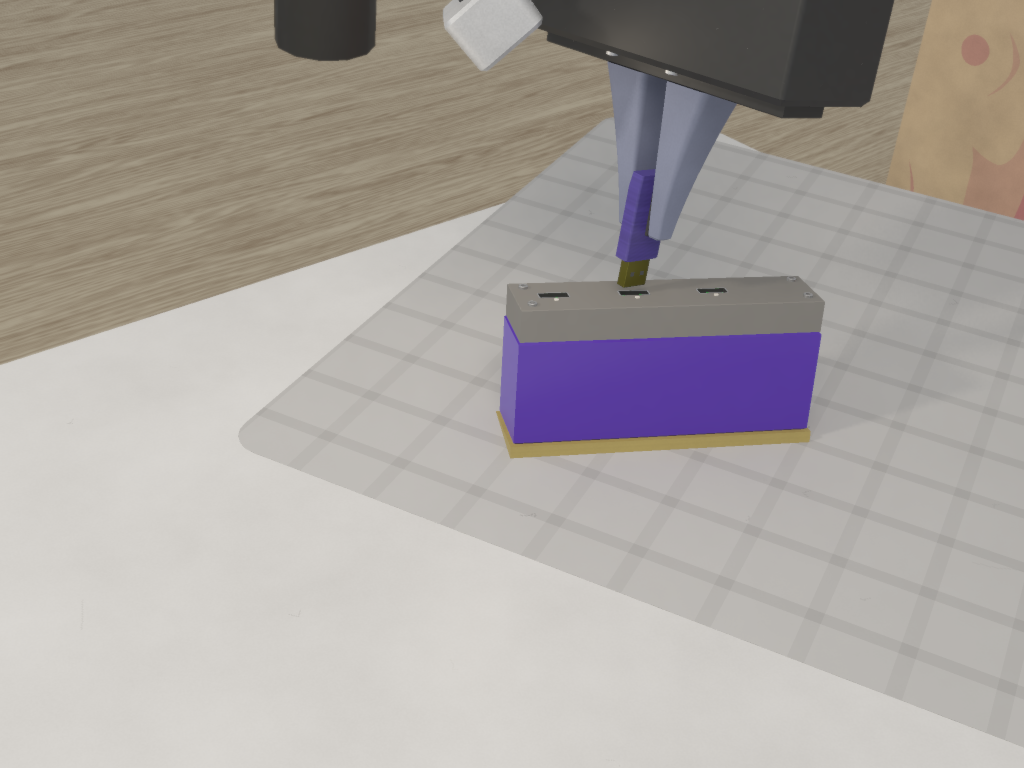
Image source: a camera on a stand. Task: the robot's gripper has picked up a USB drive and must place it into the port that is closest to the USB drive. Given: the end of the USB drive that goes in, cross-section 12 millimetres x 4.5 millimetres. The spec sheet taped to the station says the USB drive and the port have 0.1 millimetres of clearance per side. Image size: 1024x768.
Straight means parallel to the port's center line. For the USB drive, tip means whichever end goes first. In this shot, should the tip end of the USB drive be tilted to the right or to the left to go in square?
It should be tilted to the right.
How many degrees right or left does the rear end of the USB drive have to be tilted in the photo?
6° left.
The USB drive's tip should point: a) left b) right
b
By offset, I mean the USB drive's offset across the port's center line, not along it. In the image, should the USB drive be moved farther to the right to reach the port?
Yes
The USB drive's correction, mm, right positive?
1.5 mm
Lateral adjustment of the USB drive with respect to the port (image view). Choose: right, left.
Right
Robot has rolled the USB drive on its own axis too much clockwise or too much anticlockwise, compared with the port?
anticlockwise
